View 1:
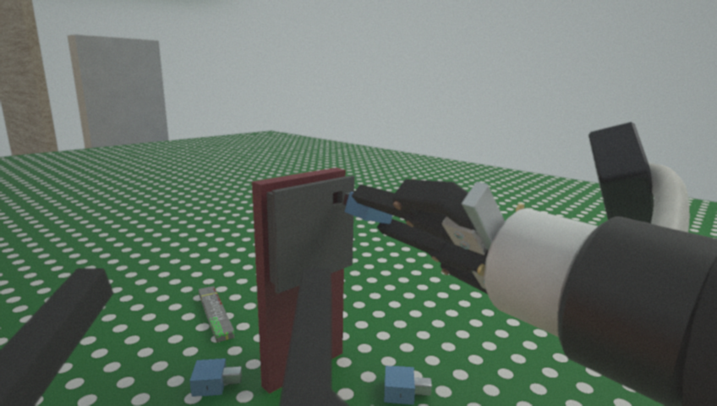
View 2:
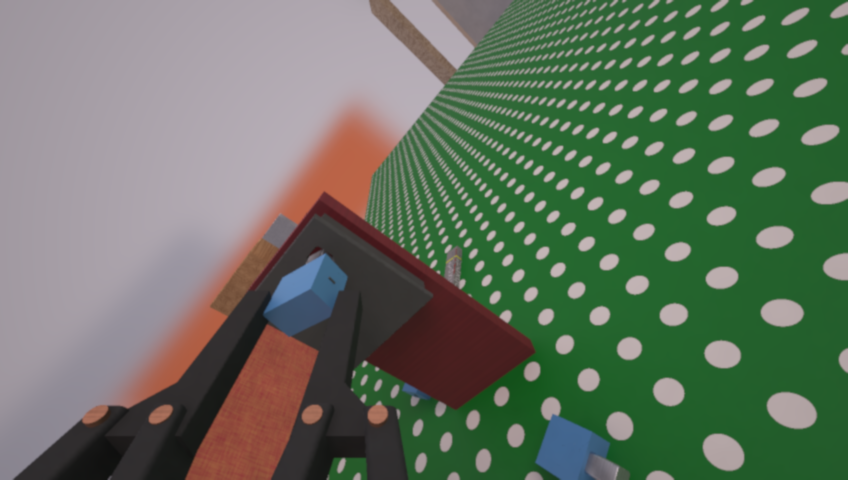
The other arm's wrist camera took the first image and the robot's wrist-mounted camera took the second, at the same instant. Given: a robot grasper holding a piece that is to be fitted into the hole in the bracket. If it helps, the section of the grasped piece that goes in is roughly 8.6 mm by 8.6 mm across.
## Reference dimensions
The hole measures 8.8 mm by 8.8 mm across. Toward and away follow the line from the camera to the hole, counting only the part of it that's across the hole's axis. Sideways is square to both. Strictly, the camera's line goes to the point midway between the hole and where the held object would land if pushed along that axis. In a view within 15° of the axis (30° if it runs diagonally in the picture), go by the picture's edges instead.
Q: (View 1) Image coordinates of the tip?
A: (348, 199)
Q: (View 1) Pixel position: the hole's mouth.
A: (337, 198)
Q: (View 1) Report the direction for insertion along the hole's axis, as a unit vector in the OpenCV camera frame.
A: [-0.69, -0.22, 0.69]
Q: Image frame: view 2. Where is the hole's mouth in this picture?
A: (320, 258)
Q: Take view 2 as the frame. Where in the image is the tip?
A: (322, 259)
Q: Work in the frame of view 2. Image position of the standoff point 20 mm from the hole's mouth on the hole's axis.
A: (308, 284)
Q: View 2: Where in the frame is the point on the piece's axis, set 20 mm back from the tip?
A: (309, 290)
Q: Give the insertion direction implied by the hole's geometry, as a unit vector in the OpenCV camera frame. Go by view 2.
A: [-0.04, -0.48, 0.88]
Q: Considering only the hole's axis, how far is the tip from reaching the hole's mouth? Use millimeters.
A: 6.1 mm
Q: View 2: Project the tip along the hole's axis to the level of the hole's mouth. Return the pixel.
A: (325, 252)
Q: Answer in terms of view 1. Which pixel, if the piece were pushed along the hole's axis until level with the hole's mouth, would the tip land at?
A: (342, 197)
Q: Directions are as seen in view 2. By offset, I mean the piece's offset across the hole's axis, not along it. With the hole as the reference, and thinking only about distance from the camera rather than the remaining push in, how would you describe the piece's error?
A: Closer to the camera than the target
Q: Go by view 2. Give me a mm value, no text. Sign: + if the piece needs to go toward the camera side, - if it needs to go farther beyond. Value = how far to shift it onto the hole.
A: -3.9
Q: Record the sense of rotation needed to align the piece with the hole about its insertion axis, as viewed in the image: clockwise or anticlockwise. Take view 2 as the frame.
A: anticlockwise
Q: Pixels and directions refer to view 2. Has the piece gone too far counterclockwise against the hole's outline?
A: No
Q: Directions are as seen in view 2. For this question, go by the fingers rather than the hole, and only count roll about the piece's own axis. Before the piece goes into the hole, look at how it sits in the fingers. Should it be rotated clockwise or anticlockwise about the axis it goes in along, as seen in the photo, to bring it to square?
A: It should be rotated clockwise.
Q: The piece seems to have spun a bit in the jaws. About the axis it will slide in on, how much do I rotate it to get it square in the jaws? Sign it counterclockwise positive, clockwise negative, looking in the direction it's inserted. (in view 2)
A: -32°
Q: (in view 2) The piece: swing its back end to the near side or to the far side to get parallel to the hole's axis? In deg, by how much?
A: 4 degrees to the near side
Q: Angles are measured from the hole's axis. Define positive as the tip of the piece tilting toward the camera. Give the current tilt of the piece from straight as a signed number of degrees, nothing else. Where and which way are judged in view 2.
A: 4
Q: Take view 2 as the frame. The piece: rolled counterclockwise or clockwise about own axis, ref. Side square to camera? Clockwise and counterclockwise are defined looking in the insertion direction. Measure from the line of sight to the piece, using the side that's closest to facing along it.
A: Clockwise
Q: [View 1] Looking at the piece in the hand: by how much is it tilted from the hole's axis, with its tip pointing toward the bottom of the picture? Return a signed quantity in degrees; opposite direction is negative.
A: -2
